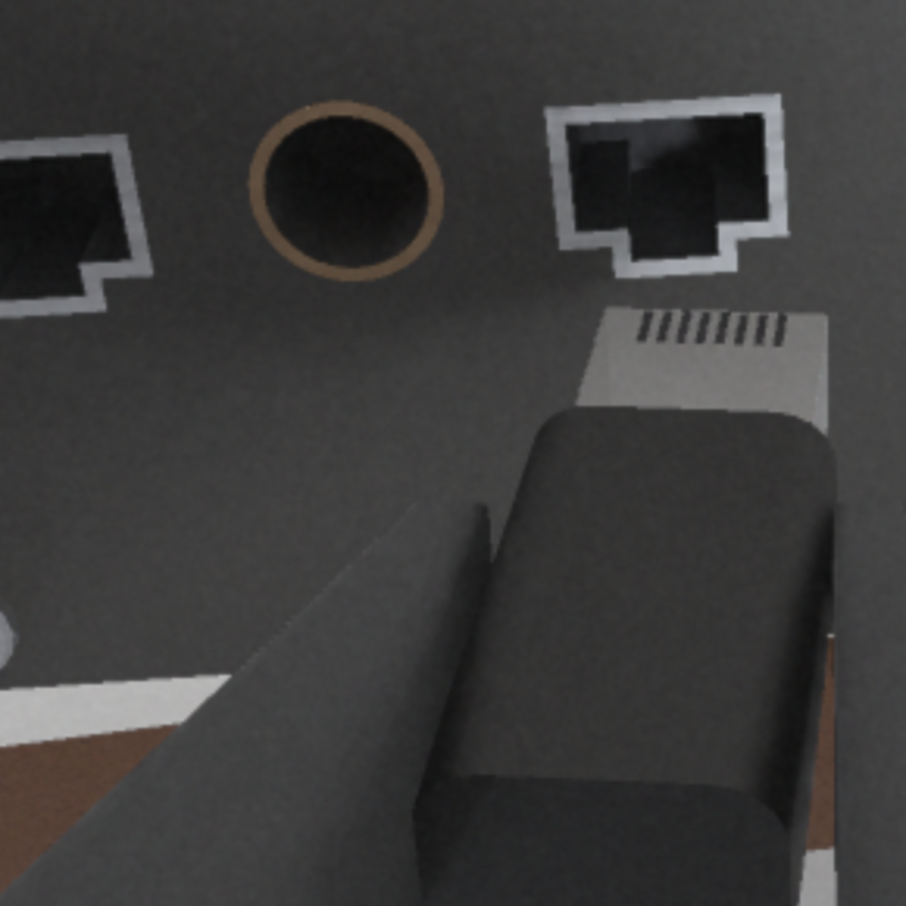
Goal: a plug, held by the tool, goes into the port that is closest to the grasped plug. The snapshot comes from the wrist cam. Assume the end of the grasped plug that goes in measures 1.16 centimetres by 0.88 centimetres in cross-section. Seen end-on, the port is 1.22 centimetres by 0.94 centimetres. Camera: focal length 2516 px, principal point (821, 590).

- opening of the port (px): (668, 172)
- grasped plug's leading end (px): (718, 365)
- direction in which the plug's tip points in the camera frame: [0.07, -0.54, 0.84]
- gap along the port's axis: 26.6 mm
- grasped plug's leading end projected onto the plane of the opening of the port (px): (706, 171)
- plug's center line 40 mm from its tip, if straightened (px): (746, 824)

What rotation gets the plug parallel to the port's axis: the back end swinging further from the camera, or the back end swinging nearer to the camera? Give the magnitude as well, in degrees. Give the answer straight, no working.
0°

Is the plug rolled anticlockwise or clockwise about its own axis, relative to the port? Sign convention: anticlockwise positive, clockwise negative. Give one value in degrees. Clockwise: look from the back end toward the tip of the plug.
-3

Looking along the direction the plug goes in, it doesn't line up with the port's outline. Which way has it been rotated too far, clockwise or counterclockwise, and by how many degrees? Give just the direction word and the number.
clockwise 3

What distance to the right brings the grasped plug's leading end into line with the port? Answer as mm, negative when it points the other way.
-2.3

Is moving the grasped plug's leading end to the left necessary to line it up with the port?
yes

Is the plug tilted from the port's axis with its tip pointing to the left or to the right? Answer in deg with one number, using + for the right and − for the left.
7
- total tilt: 7°
